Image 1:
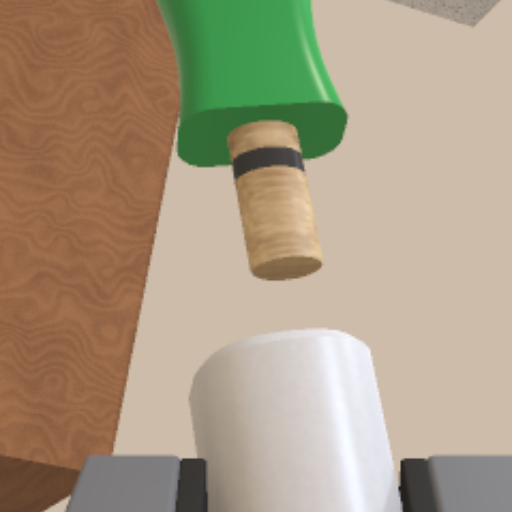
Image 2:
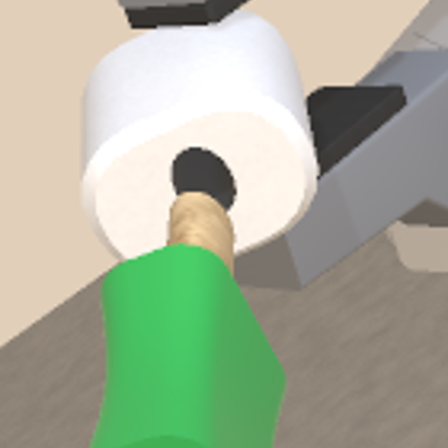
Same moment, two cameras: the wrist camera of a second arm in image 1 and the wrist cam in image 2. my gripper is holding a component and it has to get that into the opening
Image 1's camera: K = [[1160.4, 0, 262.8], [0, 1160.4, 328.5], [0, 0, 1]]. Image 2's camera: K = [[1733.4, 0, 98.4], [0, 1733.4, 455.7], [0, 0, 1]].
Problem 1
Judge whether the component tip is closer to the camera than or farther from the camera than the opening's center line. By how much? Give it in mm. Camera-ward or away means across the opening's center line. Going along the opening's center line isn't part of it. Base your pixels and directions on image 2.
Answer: Closer, 2 mm
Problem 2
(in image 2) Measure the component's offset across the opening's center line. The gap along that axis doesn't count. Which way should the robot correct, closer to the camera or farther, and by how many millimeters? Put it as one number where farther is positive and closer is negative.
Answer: +2 mm
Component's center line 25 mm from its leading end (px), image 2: (189, 421)
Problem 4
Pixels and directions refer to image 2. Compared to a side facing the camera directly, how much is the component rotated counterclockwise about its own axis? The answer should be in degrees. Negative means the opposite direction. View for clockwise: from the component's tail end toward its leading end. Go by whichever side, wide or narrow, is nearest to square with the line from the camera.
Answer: 28
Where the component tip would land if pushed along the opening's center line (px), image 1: (304, 359)
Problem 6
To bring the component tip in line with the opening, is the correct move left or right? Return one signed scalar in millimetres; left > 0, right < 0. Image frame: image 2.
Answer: 0
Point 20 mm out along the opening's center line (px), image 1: (251, 173)
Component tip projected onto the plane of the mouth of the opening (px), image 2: (196, 166)
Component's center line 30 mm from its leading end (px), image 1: (241, 24)
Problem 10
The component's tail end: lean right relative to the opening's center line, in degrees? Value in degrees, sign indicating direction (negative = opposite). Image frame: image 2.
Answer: -5
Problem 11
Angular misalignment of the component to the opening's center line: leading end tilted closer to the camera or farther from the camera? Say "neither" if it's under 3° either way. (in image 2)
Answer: neither
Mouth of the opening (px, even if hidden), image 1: (285, 362)
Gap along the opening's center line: 9 mm
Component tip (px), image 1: (287, 268)
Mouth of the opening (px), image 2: (203, 182)
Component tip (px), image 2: (202, 224)
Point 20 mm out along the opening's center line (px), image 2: (216, 316)
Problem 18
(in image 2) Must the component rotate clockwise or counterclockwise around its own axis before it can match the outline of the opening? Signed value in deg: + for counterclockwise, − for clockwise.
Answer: 1
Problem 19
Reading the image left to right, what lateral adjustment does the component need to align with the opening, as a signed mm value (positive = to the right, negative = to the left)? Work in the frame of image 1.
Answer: -2 mm
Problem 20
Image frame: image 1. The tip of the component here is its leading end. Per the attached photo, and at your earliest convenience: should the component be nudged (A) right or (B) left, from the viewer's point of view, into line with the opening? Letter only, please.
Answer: B
